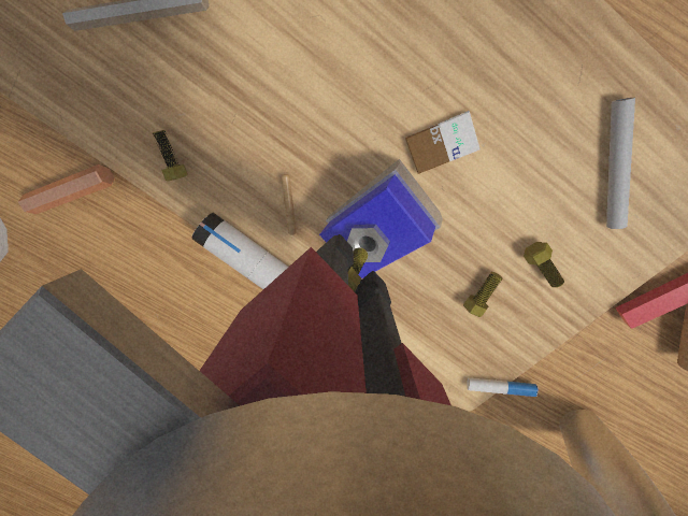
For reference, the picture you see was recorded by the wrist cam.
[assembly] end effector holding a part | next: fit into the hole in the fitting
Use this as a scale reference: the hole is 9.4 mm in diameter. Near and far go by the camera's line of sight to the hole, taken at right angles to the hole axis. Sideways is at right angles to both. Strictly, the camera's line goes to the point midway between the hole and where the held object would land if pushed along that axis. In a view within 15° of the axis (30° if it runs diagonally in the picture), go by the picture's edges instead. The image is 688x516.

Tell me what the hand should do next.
It's lined up and straight, so guide it straight in.
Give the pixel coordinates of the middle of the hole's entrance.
(366, 245)
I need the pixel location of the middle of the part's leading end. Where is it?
(360, 253)
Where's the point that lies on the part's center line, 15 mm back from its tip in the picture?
(350, 271)
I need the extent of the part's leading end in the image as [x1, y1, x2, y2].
[353, 247, 368, 260]
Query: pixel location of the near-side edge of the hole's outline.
(369, 239)
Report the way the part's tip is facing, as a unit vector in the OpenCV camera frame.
[0.34, -0.54, 0.77]
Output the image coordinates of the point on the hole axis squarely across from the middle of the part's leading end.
(361, 254)
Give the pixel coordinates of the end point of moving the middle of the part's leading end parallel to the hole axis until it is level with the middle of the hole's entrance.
(365, 245)
